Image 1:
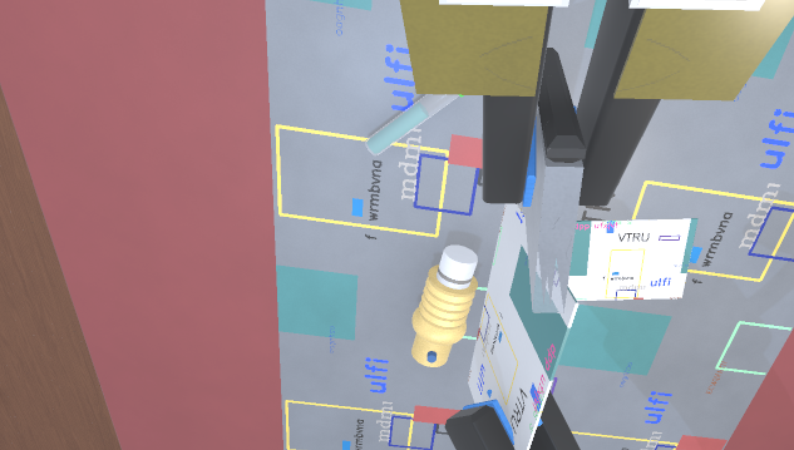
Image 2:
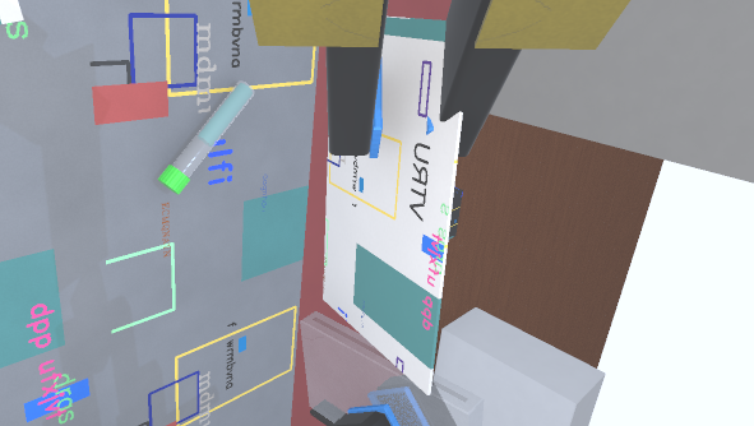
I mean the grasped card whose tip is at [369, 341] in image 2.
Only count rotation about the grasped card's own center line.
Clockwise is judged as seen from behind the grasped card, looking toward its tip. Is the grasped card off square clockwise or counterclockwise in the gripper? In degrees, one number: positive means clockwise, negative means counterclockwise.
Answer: -29.9
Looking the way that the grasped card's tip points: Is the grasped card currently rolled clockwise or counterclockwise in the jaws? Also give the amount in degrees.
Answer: counterclockwise, 29.9°
